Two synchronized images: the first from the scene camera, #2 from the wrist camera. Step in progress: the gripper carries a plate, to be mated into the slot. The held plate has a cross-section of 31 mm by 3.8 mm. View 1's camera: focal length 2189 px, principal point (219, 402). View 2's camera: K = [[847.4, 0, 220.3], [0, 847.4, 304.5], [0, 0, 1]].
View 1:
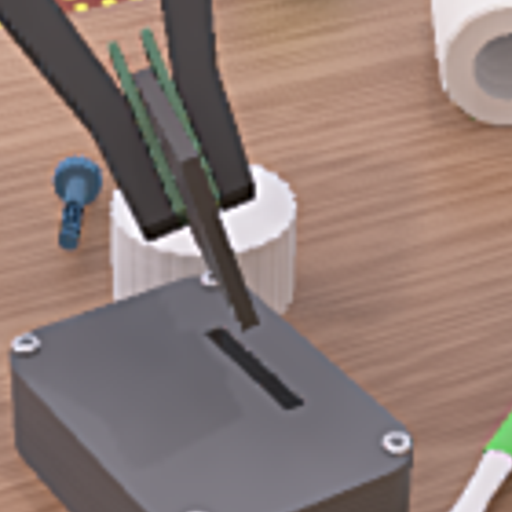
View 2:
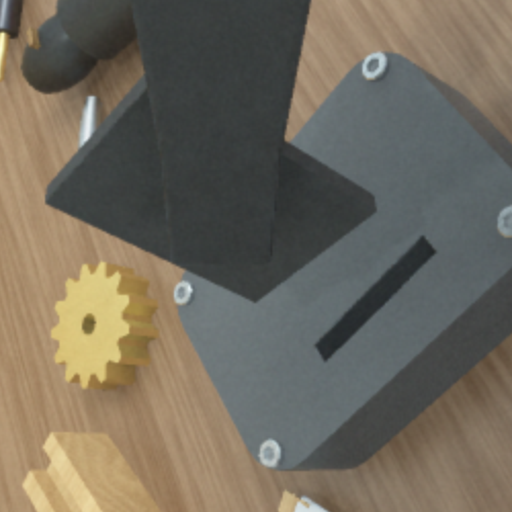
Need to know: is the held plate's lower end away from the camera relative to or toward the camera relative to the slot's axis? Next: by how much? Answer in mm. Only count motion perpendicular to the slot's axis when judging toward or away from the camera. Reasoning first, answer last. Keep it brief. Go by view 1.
View 1: leading end at (226, 281), slot at (253, 366)
View 2: leading end at (312, 252), slot at (371, 301)
Let g be the gap along the axis, d the offset away from view 1's camera, and s the offset to the right in view 1
s ≈ -5.8 mm
In view 1 it looks 16.9 mm out along the axis: 0.81 g + 0.59 d = 16.9
In view 2 it looks 12.2 mm out along the axis: 0.57 g - 0.76 d - 0.3 s = 12.2
Solving: g = 20.0 mm, d = 1.2 mm
=> 1.2 mm away
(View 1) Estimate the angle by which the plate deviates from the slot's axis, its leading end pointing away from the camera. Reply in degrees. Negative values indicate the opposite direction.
10
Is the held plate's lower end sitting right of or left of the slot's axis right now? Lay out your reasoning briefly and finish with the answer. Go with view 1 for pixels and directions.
Leading end at (226, 281), slot at (253, 366)
Gap along the axis ≈ 20.1 mm
Pushed straight in, it lands at (225, 362)
Its miss has a component of 28.3 px left
Scale that way ≈ 4.86 px/mm
Offset = 28.3 / 4.86 = 5.8 mm
=> Left
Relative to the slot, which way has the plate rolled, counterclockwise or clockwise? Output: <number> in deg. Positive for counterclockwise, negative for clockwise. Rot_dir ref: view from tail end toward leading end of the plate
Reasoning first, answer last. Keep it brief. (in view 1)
Across its leading end, its midline runs from (217, 285) to (235, 277)
Matched to the slot, that would run from (218, 287) to (234, 276)
So it's rolled about 14° clockwise
=> -14
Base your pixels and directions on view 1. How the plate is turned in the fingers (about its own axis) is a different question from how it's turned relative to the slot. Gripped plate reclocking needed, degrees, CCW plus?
-3°
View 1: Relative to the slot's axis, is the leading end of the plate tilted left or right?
Right
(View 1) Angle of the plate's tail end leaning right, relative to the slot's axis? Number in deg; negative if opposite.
-15
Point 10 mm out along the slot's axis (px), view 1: (254, 327)
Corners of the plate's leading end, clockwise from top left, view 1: (193, 241), (210, 233), (260, 324), (242, 332)
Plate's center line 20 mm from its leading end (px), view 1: (199, 209)
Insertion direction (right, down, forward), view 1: [-0.01, 0.80, 0.60]
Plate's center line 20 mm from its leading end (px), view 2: (224, 205)
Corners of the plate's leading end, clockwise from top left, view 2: (255, 287), (374, 195), (377, 211), (256, 303)
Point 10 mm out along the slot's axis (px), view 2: (341, 293)
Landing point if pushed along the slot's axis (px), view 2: (375, 270)
